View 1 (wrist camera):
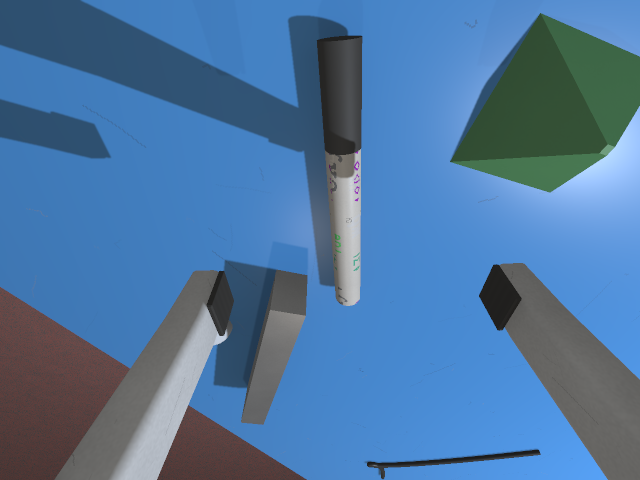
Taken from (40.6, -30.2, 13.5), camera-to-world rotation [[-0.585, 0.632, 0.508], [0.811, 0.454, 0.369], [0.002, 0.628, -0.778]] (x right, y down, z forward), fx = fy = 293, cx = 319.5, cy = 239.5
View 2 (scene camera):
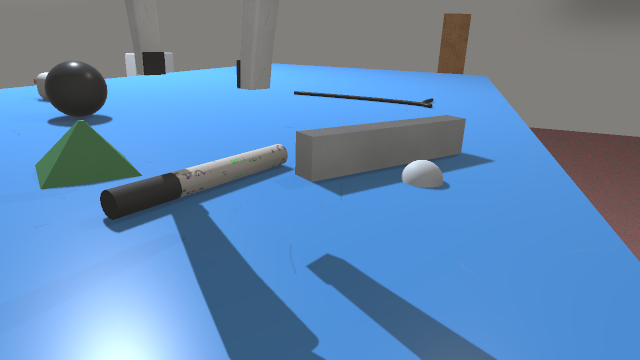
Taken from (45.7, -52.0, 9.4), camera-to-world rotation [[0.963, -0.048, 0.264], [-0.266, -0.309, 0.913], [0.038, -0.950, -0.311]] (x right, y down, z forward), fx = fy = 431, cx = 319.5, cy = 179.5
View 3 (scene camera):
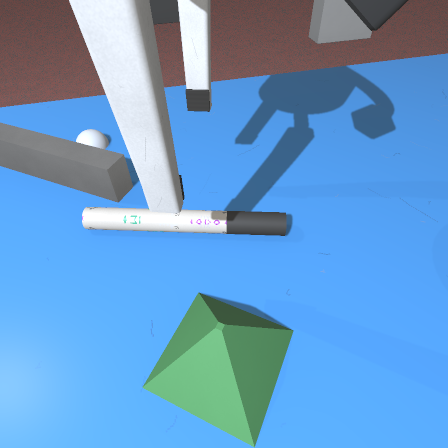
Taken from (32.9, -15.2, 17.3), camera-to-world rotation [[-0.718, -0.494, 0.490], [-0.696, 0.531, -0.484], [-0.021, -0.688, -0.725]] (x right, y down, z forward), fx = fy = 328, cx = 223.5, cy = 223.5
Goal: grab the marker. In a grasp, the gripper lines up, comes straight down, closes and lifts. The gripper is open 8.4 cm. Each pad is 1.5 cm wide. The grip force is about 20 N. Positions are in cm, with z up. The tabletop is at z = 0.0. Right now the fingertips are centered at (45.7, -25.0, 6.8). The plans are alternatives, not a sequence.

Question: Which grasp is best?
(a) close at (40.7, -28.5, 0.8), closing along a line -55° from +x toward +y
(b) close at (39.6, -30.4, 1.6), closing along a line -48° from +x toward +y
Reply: (a)

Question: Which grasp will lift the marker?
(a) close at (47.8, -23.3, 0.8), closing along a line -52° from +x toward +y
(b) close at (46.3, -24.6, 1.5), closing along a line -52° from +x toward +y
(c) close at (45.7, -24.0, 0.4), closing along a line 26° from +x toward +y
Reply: (a)

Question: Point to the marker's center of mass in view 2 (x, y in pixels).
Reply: (210, 174)
